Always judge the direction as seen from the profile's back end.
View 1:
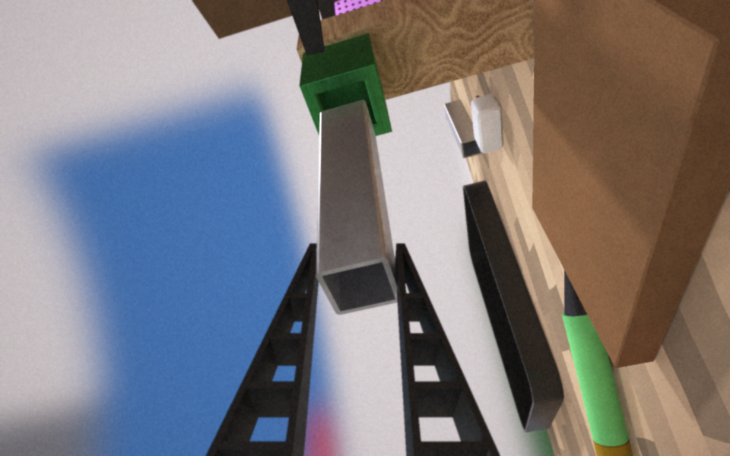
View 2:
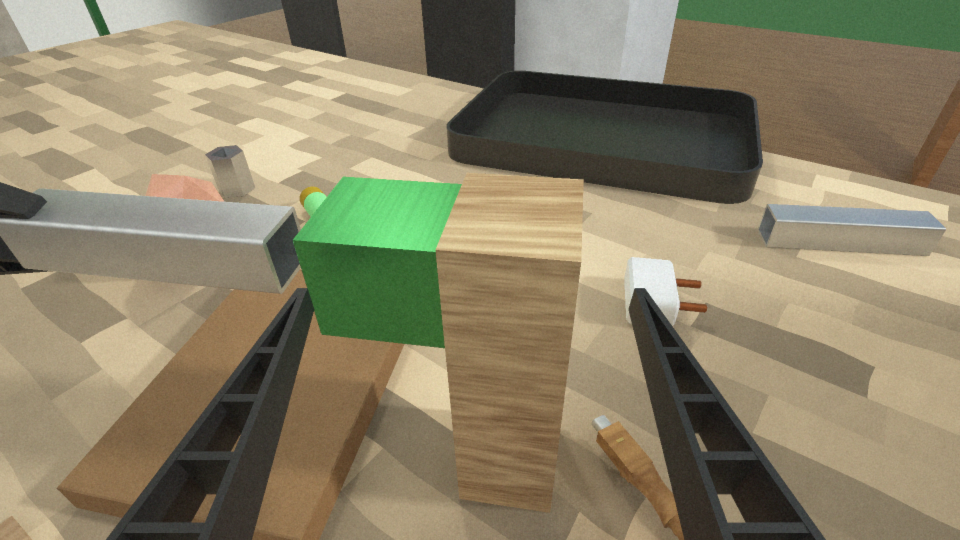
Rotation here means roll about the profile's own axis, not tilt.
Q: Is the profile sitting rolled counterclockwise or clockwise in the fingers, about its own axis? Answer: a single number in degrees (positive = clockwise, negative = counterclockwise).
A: -15
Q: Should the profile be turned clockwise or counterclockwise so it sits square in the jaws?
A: Clockwise
